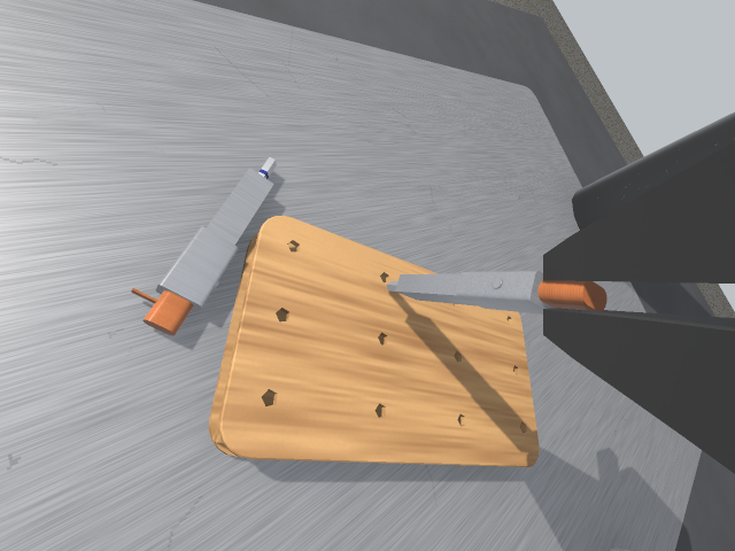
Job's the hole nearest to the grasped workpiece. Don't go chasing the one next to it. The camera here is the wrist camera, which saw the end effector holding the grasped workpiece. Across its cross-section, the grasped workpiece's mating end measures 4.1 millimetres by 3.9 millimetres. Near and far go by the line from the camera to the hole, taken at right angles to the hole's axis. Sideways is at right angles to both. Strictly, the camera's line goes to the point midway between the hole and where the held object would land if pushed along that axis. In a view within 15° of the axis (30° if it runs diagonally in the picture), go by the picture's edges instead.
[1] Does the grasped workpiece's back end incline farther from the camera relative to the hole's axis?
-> No

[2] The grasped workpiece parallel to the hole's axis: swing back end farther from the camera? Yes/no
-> Yes

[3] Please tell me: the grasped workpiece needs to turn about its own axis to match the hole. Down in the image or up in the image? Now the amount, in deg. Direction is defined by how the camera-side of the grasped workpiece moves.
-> Unclear from this view: somewhere between 12° up and 24° down. I'd look again from closer, or from another side.

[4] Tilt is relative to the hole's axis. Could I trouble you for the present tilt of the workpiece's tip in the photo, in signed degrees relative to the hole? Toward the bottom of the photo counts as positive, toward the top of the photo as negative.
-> -16°

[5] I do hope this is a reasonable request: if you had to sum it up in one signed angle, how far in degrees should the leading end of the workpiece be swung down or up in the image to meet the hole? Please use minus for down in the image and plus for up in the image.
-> -16°

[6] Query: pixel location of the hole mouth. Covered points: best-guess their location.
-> [385, 277]

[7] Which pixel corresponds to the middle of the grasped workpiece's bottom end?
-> [390, 286]

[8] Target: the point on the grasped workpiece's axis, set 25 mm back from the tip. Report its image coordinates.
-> [433, 288]

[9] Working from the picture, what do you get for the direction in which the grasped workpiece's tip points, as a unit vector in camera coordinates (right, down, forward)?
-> [-0.50, 0.00, 0.87]

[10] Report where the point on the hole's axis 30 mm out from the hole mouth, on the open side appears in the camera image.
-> [439, 247]

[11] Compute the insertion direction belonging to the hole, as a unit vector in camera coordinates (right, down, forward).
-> [-0.56, 0.33, 0.76]

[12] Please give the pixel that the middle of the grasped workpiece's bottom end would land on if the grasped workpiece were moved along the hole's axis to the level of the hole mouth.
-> [387, 288]

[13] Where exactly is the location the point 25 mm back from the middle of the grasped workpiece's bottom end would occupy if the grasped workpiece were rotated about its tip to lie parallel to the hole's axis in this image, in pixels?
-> [436, 263]

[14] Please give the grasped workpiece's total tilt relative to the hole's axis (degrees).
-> 20
